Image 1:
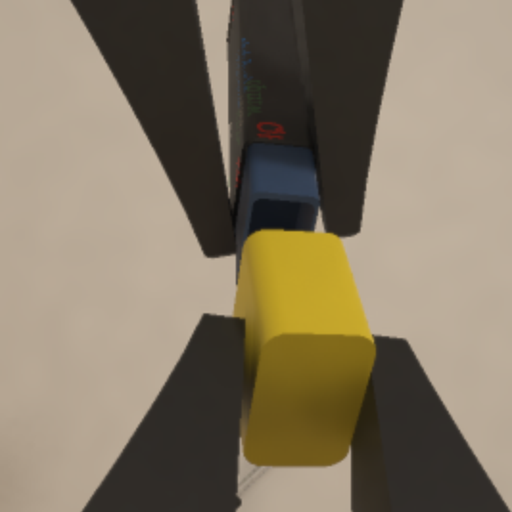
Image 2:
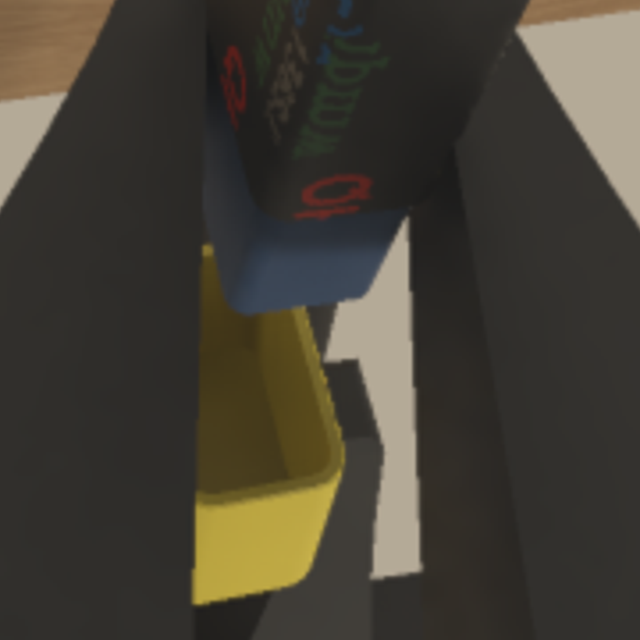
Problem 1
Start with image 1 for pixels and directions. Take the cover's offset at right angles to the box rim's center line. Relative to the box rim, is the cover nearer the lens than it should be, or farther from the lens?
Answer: Nearer

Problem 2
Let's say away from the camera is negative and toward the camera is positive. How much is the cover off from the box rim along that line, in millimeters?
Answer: +7.0 mm

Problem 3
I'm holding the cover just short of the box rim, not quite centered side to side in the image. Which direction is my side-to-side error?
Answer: Rightward.

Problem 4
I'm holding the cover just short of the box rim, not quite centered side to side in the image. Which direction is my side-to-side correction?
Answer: Leftward.

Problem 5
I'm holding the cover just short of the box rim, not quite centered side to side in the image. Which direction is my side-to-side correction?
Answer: Leftward.

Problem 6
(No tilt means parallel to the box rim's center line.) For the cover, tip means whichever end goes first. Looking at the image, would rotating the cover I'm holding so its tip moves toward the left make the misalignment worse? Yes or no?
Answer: Yes

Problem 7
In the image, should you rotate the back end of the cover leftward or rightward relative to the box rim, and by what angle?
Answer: Leftward, 5°
